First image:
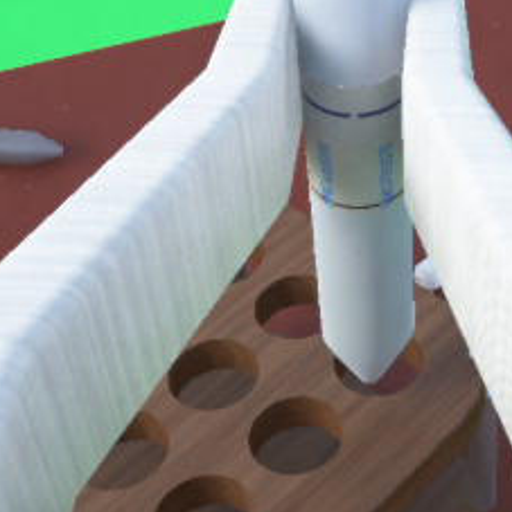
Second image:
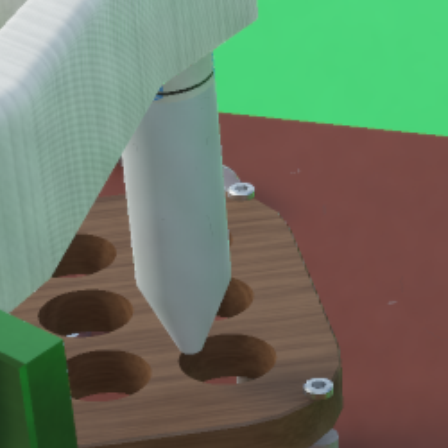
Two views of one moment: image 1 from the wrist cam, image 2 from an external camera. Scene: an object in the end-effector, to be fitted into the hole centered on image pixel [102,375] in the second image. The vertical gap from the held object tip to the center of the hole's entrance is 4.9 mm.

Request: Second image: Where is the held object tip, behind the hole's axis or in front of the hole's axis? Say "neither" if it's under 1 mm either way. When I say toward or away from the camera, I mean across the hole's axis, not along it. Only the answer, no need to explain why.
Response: in front

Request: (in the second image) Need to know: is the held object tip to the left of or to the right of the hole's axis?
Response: right

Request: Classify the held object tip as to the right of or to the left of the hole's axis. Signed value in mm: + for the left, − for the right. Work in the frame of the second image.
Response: -13

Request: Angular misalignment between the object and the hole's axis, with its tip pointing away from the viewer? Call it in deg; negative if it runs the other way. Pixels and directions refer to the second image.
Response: 4
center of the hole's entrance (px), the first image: (296, 434)
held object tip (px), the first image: (370, 374)
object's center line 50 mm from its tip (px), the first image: (358, 136)
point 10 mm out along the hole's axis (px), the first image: (290, 391)
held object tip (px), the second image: (190, 347)
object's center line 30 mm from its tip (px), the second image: (172, 162)
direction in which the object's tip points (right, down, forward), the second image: [0.03, 0.79, 0.61]
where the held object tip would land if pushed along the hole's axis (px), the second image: (192, 377)
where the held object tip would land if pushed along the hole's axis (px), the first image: (371, 395)

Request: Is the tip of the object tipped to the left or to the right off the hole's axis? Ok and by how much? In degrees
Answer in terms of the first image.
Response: left, 1°
